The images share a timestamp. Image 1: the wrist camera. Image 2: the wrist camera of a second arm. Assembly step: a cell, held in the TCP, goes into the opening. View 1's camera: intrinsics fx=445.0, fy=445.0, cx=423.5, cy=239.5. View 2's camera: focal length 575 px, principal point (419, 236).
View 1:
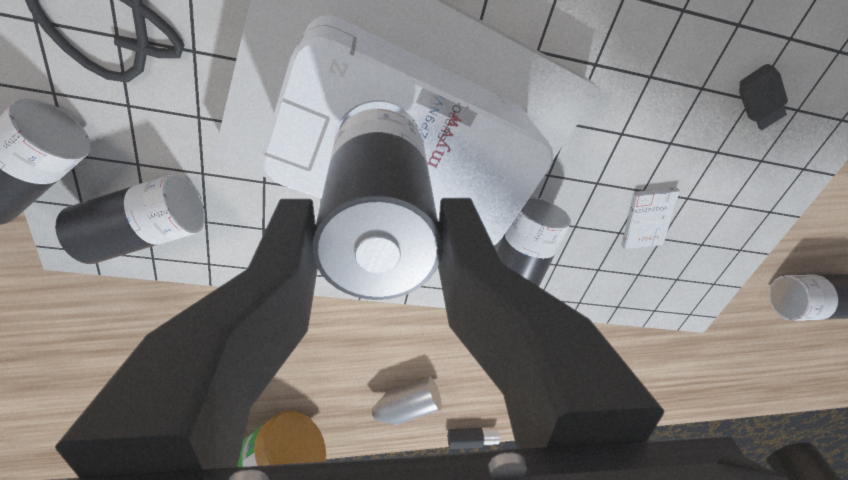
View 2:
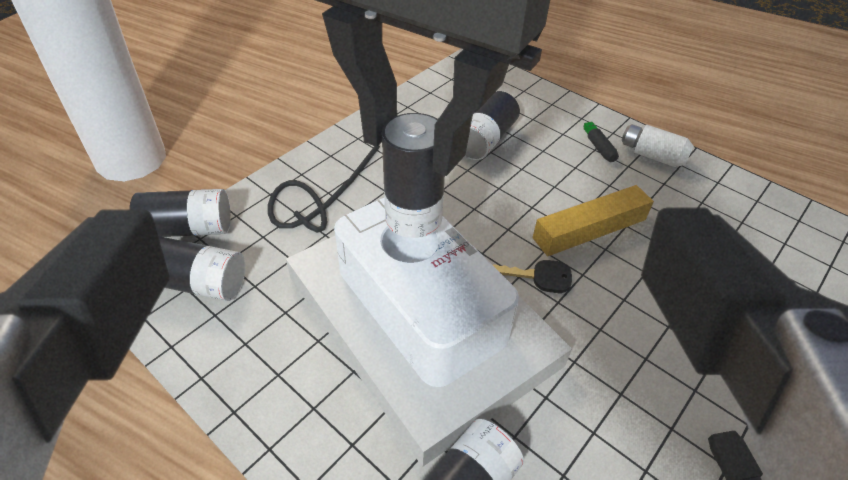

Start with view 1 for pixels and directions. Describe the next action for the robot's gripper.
Move the cell 3.7 mm away from the camera. Then push it straight in.
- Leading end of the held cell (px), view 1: (379, 152)
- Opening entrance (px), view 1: (379, 144)
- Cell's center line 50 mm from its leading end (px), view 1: (378, 228)
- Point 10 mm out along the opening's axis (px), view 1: (379, 155)
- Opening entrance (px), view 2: (410, 239)
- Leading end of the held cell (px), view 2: (413, 217)
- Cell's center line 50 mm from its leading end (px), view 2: (414, 148)
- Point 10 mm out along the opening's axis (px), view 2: (410, 228)
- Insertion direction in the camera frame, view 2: [-0.02, 0.67, 0.74]
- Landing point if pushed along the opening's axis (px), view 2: (413, 235)
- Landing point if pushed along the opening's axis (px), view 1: (379, 135)
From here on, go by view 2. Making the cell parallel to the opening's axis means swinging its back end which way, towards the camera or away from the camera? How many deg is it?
Towards, 1.3 deg
